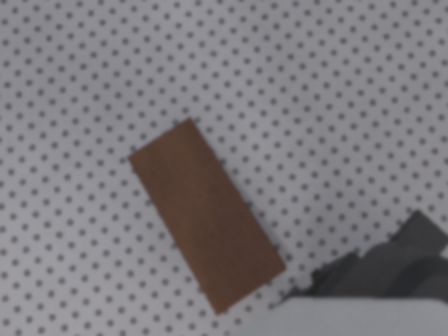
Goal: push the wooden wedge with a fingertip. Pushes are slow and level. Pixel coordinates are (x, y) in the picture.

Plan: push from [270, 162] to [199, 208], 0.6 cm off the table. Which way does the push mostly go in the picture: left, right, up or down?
left

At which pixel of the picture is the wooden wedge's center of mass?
[216, 230]

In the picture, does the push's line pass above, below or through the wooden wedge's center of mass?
Above it

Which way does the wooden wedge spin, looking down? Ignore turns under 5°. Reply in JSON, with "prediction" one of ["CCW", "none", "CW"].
{"prediction": "CCW"}
